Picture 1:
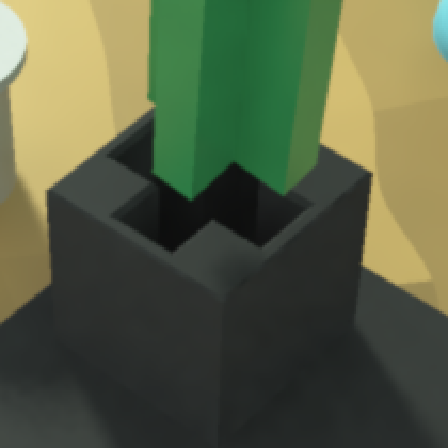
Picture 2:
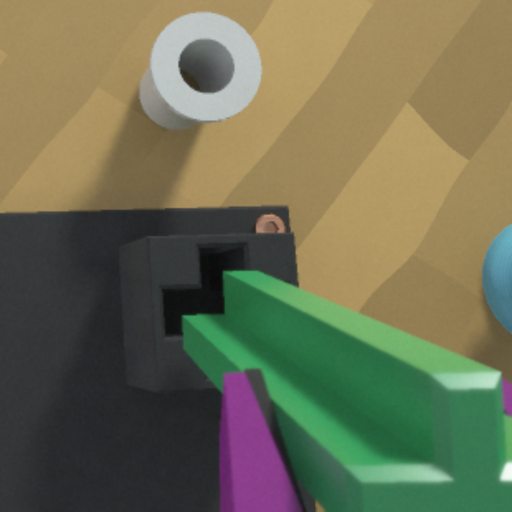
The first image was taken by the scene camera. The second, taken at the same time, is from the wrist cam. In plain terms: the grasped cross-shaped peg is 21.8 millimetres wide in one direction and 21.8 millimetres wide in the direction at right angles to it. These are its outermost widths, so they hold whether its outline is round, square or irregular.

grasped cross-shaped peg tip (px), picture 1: (230, 137)
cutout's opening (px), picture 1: (209, 179)
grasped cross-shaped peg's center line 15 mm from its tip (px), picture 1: (237, 57)
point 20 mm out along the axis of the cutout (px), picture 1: (212, 56)
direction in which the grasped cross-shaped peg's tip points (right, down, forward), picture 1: [0.03, 0.44, 0.90]
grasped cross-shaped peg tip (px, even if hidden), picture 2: (241, 329)
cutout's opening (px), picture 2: (227, 310)
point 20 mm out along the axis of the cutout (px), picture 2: (260, 308)
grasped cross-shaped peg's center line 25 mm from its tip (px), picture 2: (272, 352)
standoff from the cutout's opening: 10 mm
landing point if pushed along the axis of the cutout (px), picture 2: (226, 329)
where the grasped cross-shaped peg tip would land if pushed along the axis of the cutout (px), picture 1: (228, 194)
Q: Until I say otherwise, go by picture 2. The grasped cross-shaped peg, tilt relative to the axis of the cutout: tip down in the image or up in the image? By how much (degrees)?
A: 8 degrees up
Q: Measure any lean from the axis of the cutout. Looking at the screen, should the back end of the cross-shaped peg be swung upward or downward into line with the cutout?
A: upward
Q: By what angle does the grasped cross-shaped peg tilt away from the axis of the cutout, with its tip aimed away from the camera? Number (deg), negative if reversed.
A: 7
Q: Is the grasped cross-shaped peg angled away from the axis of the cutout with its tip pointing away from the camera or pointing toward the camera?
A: away
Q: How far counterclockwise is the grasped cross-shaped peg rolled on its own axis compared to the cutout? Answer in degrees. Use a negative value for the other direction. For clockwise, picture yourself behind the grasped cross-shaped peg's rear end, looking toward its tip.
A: 0
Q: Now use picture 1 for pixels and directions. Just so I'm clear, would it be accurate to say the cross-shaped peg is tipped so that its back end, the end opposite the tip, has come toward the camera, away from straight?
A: Yes
